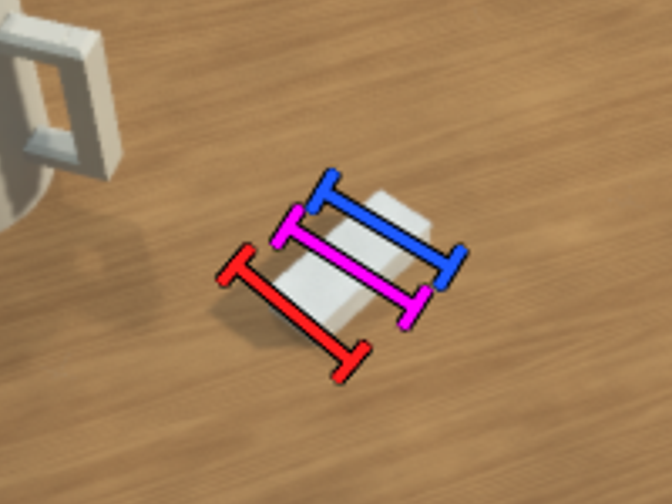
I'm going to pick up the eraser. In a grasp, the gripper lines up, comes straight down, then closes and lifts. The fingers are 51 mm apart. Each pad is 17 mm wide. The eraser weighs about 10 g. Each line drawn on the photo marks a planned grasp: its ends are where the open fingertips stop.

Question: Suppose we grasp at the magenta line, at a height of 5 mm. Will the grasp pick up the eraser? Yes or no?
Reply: Yes
